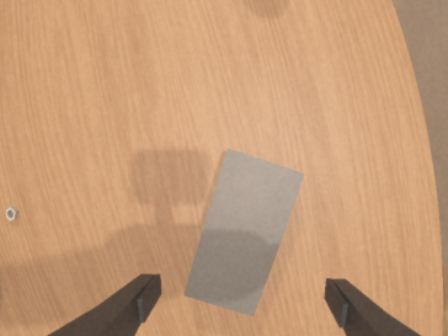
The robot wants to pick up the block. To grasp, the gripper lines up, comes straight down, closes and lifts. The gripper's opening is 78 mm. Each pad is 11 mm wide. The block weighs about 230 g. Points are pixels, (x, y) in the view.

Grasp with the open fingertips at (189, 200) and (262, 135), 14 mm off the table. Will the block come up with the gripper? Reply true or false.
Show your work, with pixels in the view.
Way in: clear.
The fingers overlap it by 22 mm from their tips.
They meet a corner or a slope.
That's too steep for friction to hold.
Answer: false
